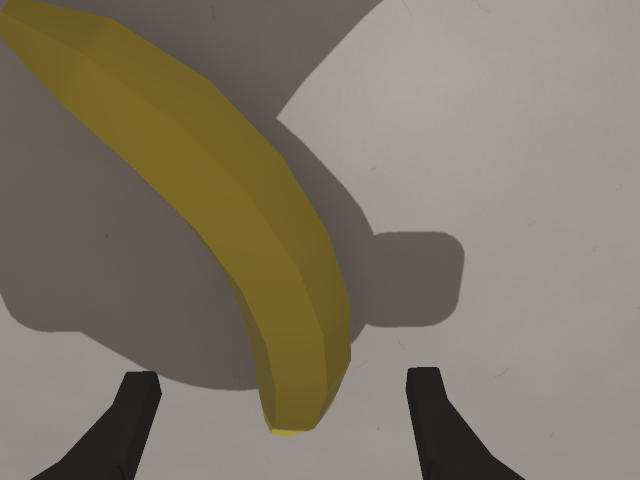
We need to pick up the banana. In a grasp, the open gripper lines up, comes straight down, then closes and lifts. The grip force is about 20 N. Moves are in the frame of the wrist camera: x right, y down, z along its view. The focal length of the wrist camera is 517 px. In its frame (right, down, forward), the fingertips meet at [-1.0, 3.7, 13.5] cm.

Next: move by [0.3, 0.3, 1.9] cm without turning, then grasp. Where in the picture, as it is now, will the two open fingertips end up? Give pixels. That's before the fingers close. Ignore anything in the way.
[190, 375] and [406, 372]

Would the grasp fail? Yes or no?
No
